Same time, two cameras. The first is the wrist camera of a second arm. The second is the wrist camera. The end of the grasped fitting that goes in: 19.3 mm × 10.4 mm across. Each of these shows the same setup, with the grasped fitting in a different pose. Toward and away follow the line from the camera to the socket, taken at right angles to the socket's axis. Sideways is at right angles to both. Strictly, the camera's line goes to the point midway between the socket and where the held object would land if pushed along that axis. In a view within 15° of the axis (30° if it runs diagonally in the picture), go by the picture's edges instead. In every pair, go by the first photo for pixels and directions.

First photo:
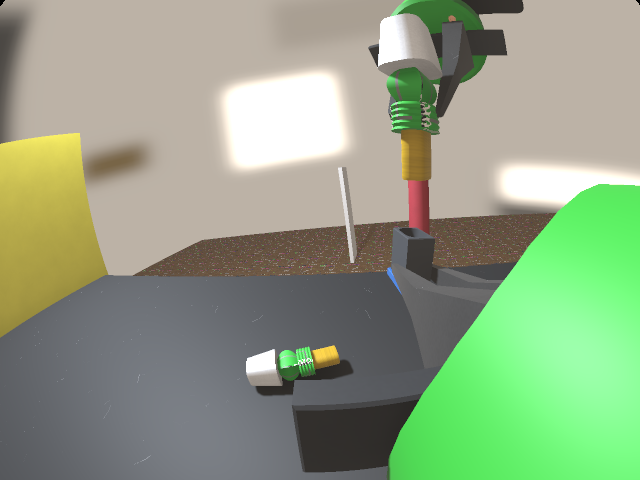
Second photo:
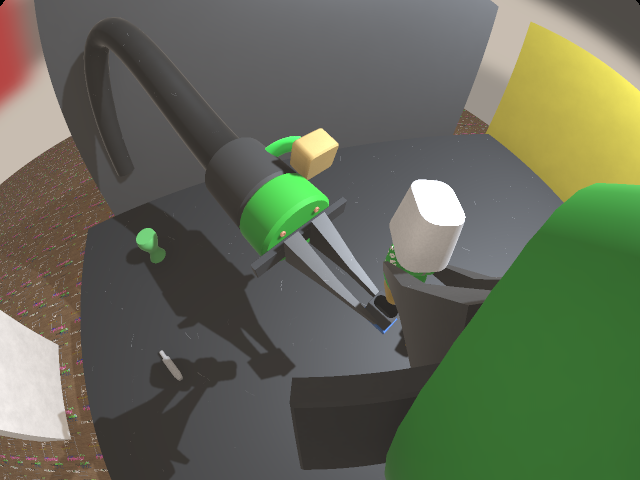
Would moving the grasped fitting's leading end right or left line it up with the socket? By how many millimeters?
1.0 mm left
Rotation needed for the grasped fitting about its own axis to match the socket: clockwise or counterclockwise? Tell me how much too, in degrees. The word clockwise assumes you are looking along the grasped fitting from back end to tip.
42.9° counterclockwise
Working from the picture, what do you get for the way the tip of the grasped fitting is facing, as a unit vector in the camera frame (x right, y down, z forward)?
[0.06, 0.94, 0.34]
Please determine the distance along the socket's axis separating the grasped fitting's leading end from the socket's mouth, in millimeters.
25.2

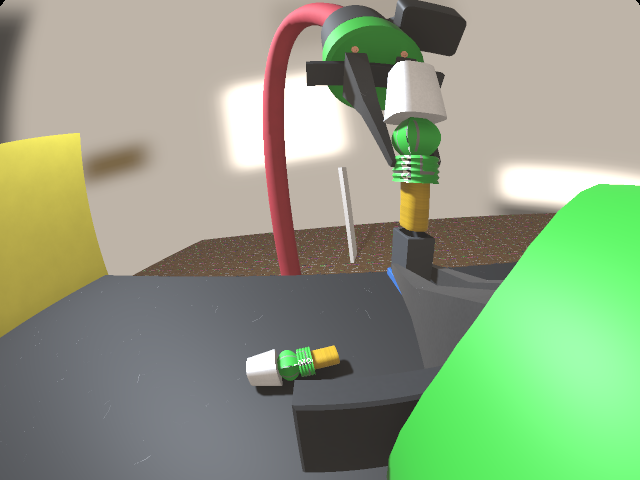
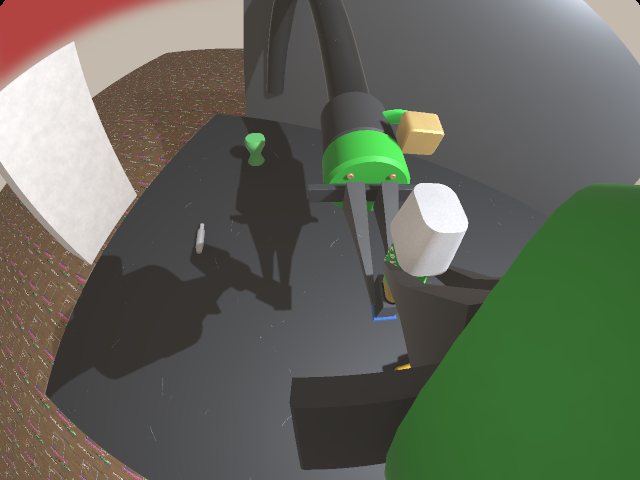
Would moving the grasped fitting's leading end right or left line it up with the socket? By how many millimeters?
0.0 mm
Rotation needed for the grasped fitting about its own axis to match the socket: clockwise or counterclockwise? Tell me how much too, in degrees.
0.0°
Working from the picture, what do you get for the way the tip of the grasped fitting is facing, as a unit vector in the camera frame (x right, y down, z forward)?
[0.03, 0.96, 0.29]
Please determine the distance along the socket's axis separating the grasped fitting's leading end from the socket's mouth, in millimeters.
2.6

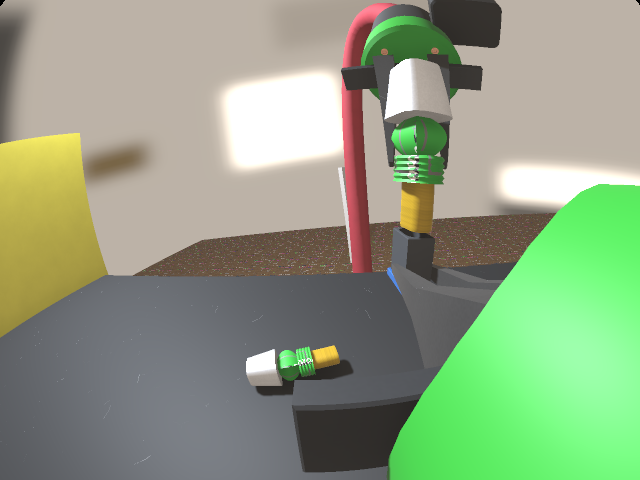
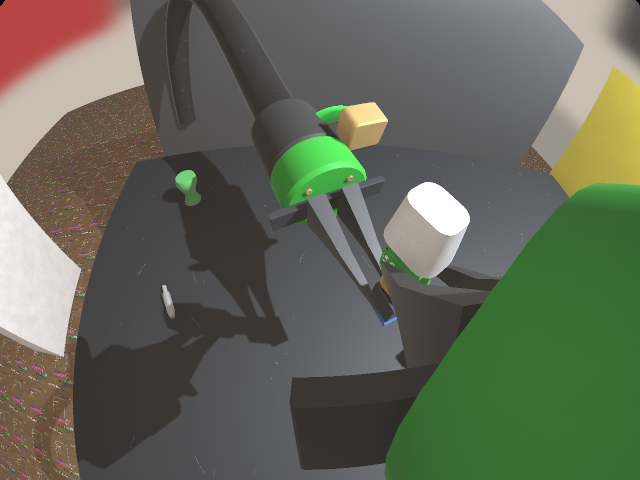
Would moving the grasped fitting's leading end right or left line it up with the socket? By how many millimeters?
1.0 mm left
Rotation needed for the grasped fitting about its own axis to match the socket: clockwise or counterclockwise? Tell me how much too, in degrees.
8.7° clockwise
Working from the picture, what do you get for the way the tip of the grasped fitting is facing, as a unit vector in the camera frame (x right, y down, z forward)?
[0.02, 0.96, 0.29]
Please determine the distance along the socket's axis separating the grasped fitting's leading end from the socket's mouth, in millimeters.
2.5

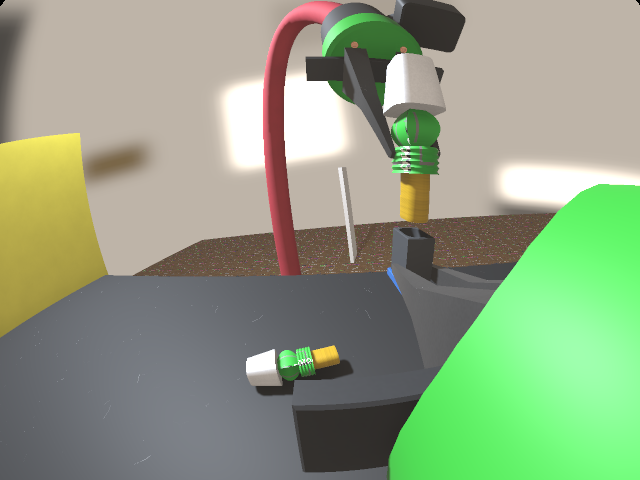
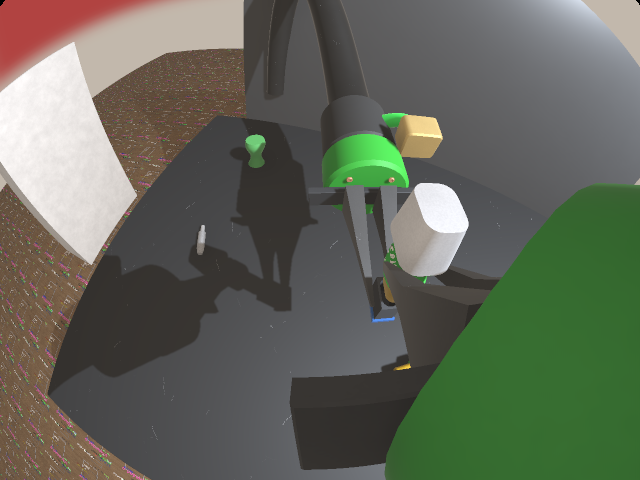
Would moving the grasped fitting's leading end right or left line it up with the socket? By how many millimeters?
0.1 mm right
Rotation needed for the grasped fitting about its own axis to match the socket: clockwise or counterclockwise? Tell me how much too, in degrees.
0.0°
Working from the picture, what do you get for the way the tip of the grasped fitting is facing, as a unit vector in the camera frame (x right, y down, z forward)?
[0.03, 0.96, 0.29]
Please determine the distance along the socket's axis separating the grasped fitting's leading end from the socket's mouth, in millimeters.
6.4

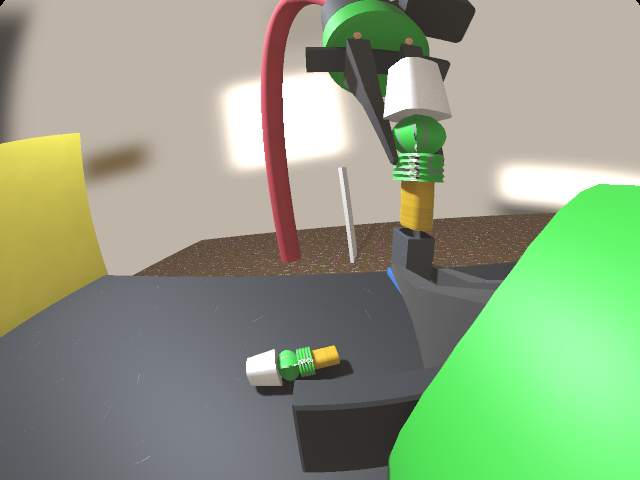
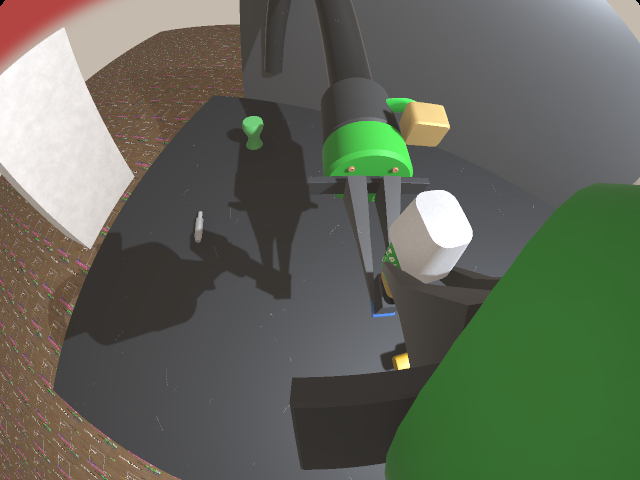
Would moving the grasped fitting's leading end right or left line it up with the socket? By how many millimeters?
1.1 mm left
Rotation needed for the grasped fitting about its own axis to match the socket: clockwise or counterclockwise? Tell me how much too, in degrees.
10.5° clockwise
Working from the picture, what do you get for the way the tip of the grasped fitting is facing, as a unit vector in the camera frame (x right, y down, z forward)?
[0.03, 0.96, 0.29]
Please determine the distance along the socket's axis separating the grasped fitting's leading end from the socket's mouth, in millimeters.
3.3

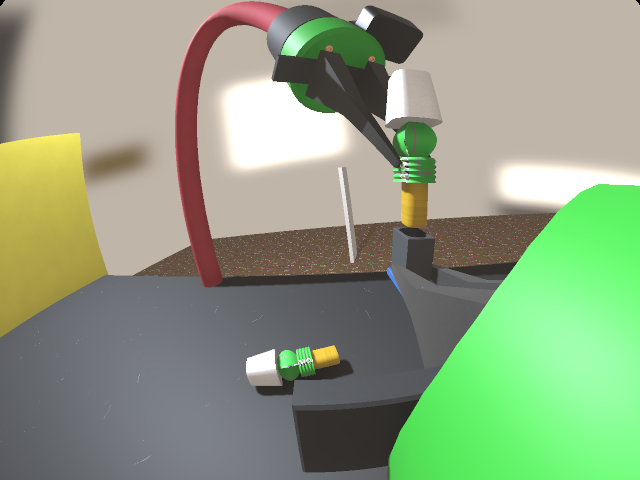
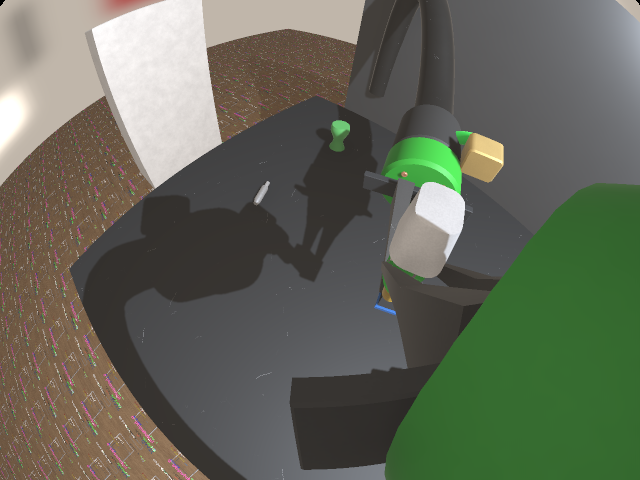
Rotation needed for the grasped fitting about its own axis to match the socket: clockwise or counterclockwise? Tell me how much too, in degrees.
3.3° counterclockwise
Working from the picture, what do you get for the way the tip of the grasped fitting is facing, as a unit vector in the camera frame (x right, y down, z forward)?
[0.04, 0.96, 0.28]
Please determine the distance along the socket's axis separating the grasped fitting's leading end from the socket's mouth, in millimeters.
2.3
